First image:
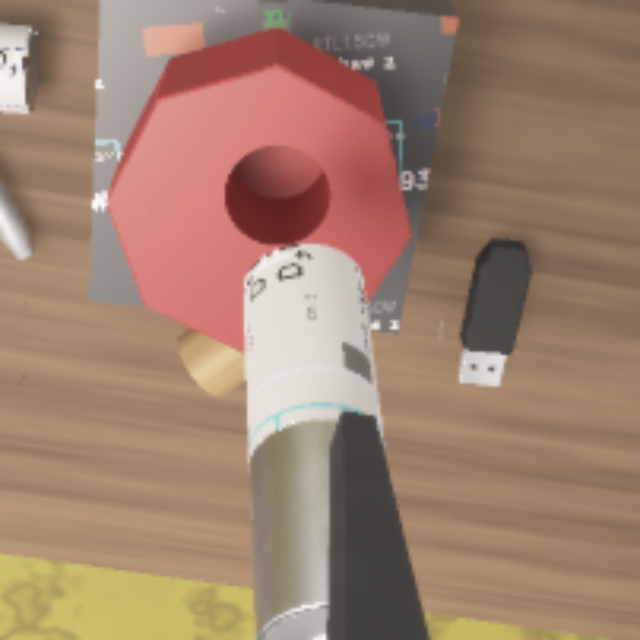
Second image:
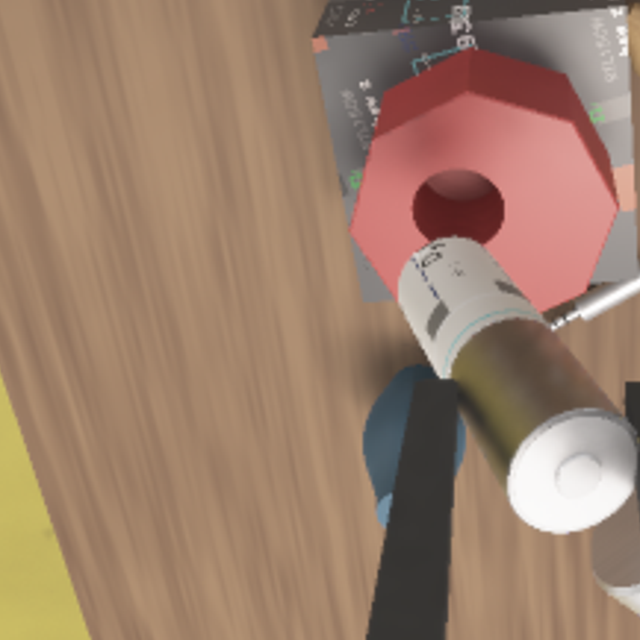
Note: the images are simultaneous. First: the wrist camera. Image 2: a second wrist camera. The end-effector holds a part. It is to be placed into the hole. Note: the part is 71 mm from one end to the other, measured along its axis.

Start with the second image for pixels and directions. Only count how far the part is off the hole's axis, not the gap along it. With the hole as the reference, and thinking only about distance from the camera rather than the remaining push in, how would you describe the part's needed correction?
Further from the camera

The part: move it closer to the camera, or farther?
Farther

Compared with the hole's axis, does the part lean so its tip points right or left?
left

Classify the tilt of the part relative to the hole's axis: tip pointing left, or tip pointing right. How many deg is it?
left, 17°

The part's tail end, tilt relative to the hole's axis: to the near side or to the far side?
near side

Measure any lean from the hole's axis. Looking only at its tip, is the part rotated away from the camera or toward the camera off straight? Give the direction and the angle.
Away from the camera, 8°
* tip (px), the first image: (303, 287)
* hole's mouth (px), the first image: (277, 196)
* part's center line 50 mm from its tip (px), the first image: (322, 524)
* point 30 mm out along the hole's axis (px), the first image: (277, 256)
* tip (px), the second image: (448, 285)
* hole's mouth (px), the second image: (458, 210)
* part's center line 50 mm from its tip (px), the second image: (531, 406)
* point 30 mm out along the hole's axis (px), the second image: (453, 275)
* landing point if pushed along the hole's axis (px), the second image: (456, 192)
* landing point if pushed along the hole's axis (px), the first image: (300, 199)

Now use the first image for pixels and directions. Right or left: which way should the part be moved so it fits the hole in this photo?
left

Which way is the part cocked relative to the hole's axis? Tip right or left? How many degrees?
left, 2°

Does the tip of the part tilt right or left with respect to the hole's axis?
left
